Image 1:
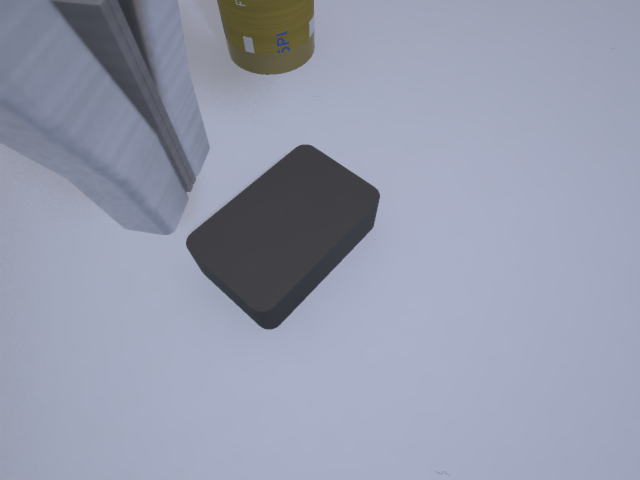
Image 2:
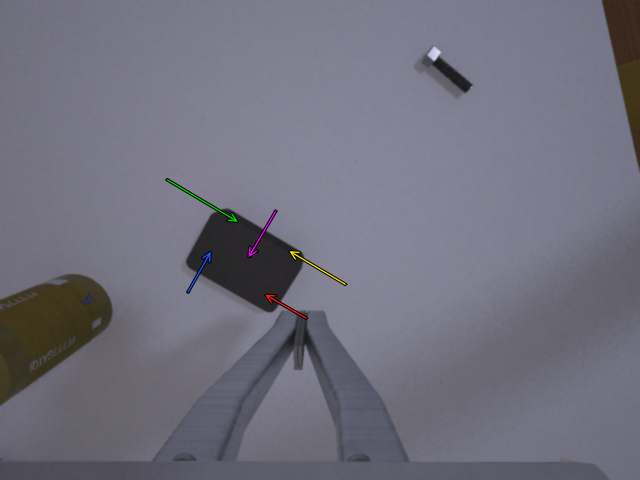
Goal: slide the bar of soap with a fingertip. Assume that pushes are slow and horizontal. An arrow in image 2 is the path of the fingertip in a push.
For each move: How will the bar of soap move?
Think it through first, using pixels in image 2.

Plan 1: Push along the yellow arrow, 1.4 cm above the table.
Center of mass: (247, 259)
Path: (345, 284) to (290, 251)
Looking along the push, its line passes 2.4 cm right of the center of mass.
Pushing on the right turns it counterclockwise.
Answer: It slides, and turns counterclockwise by about 15° (seen from above).
